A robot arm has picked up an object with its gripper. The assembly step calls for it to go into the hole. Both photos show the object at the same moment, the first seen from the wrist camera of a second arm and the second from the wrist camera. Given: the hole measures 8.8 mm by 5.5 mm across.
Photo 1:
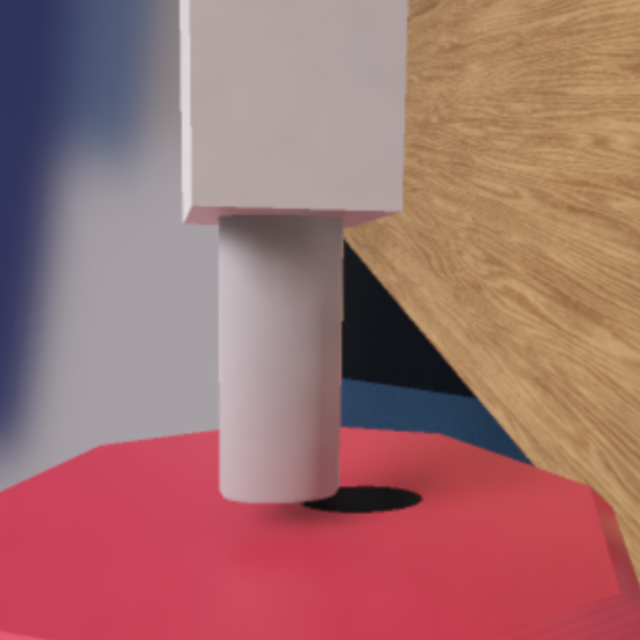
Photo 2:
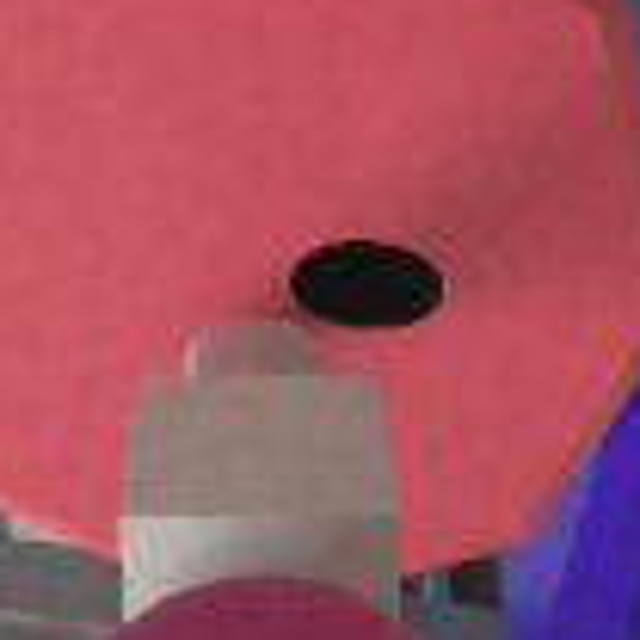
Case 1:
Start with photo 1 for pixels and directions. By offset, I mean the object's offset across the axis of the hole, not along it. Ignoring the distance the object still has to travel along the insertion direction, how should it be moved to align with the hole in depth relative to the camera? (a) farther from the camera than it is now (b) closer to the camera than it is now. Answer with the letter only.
a

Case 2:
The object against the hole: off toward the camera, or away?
toward the camera

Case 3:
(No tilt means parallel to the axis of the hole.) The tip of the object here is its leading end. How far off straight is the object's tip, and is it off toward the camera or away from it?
3°, toward the camera

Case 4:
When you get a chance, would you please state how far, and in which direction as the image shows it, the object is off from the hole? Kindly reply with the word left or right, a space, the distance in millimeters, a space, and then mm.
left 5.4 mm

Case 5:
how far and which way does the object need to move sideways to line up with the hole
5.4 mm right
